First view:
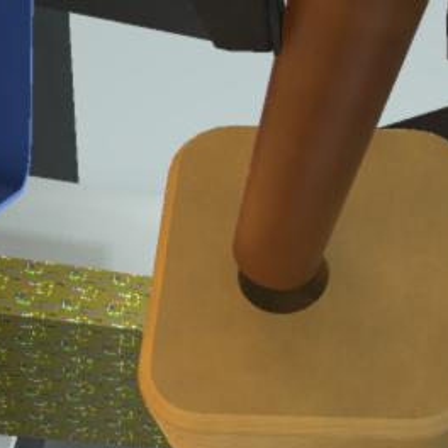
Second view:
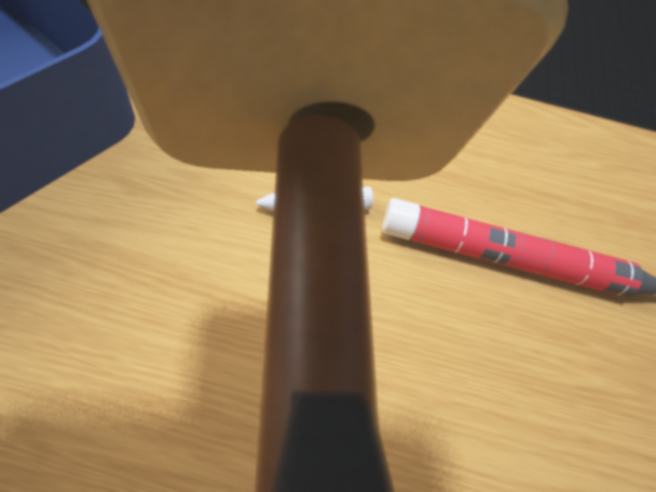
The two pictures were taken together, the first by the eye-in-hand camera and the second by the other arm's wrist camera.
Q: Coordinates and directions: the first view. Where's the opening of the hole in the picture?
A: [283, 274]
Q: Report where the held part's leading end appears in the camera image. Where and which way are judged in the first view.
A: [274, 258]
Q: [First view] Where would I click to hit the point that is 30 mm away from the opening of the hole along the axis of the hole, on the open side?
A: [257, 83]
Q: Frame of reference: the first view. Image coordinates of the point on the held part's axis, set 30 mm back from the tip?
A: [335, 68]
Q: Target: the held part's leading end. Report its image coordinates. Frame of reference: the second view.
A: [319, 138]
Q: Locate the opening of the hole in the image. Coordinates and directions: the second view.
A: [331, 127]
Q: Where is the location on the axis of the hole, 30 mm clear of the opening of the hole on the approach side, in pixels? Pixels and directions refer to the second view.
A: [329, 365]
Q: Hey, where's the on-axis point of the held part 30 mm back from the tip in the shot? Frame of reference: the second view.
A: [319, 363]
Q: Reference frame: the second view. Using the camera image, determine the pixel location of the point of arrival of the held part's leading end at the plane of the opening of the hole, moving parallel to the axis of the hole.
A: [319, 130]
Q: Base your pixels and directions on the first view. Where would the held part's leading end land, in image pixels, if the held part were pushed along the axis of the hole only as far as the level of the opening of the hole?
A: [275, 264]
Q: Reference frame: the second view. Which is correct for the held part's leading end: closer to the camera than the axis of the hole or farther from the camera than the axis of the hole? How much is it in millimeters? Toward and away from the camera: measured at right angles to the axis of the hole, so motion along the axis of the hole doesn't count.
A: Farther, 0.9 mm
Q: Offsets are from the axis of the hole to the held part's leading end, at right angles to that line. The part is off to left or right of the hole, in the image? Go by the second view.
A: Left
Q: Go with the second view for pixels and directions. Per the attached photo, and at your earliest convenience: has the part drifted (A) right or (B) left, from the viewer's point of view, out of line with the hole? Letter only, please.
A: B
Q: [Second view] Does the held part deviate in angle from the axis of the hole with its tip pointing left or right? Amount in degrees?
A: Left, 1 degree
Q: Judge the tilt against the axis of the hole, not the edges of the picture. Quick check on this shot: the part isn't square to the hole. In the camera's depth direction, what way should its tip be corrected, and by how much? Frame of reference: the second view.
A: Toward the camera, 15°
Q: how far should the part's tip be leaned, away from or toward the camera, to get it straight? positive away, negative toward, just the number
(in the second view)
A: -15°
